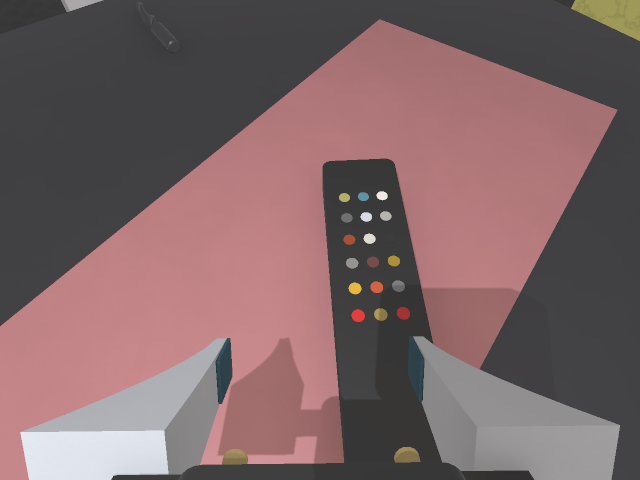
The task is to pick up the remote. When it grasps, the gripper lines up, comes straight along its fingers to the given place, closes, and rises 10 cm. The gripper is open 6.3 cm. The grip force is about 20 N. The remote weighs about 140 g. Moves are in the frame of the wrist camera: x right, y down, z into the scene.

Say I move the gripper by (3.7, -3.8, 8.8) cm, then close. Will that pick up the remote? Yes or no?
No

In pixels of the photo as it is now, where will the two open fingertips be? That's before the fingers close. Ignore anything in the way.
(329, 245) and (438, 244)

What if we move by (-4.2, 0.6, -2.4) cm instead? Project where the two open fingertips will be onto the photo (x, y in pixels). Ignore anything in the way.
(72, 400) and (284, 397)

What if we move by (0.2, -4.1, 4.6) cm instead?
(256, 242) and (390, 241)

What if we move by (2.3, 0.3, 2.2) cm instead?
(298, 348) and (451, 347)
